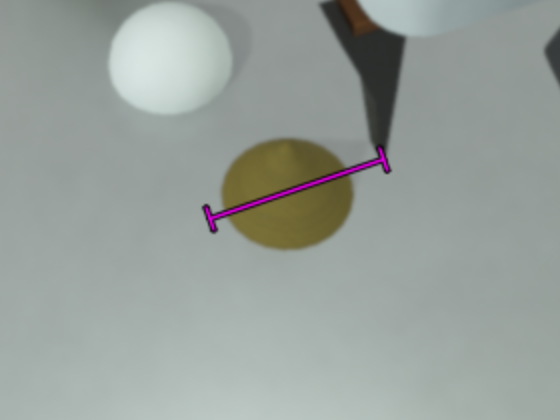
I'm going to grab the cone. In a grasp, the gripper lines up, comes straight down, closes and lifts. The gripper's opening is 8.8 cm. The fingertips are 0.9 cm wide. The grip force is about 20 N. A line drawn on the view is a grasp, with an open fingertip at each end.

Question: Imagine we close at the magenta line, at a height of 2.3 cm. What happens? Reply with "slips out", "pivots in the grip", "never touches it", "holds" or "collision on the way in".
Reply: slips out
